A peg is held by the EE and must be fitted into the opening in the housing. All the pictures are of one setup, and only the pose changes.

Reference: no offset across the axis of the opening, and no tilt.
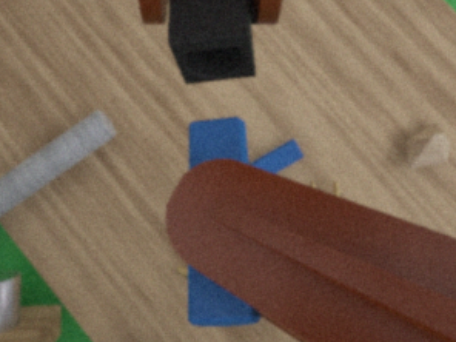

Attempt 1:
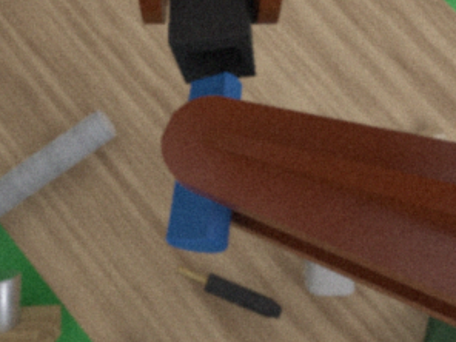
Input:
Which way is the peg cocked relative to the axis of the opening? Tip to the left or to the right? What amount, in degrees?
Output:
8° right

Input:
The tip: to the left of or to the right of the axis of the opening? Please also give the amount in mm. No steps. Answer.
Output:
0.3 mm right

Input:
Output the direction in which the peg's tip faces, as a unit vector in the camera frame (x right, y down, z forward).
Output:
[0.12, -0.83, 0.55]

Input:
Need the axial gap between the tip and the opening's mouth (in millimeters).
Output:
3.3

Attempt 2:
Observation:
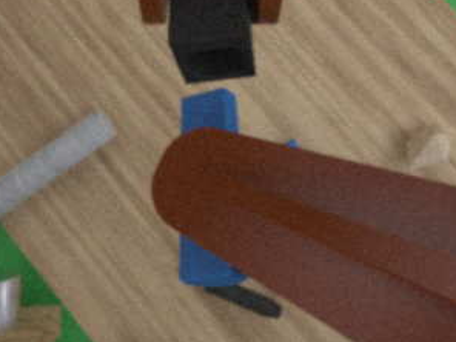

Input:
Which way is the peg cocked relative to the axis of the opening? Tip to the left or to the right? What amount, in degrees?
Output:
0°

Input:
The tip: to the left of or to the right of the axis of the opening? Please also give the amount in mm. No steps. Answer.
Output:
1.6 mm left

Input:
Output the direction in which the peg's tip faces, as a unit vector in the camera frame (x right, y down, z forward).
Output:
[-0.03, -0.82, 0.57]

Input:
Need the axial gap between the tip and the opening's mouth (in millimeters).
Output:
9.6

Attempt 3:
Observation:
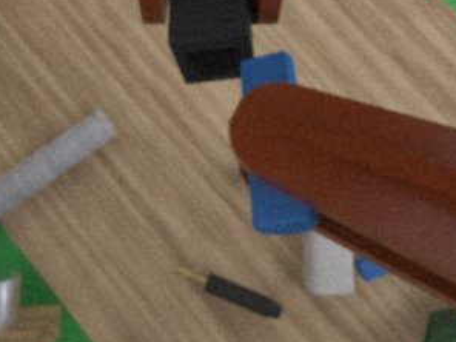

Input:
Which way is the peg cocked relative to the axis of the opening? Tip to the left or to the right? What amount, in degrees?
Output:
0°

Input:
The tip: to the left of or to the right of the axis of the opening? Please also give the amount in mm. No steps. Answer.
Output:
11.5 mm right

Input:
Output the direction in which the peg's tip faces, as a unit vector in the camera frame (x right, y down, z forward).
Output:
[-0.03, -0.82, 0.58]

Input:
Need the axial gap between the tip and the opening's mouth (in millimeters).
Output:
1.5

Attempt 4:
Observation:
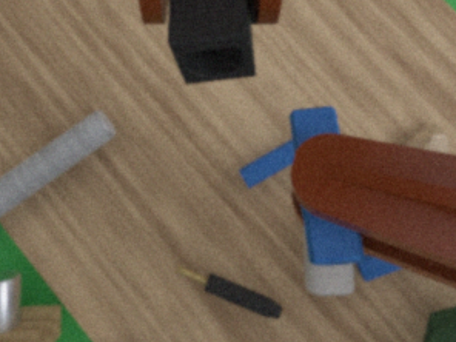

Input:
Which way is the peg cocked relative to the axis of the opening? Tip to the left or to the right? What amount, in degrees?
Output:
0°

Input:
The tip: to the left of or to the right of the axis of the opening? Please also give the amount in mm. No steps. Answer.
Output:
21.7 mm right

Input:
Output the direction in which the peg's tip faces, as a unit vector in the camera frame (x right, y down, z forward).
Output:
[-0.04, -0.86, 0.52]

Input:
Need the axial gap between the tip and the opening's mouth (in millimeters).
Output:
3.3

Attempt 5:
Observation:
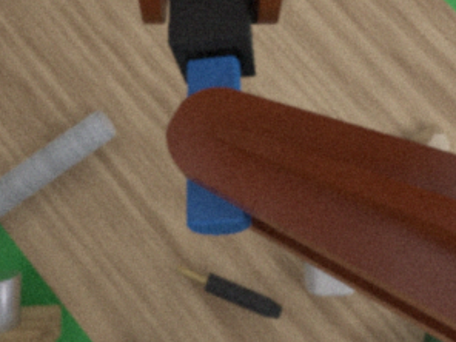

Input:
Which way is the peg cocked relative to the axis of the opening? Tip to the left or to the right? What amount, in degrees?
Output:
0°

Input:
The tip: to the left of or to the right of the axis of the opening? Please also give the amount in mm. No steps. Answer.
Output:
0.4 mm left

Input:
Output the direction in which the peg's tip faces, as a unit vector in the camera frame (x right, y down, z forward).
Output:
[-0.03, -0.82, 0.57]

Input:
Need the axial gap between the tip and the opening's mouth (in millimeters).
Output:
0.8
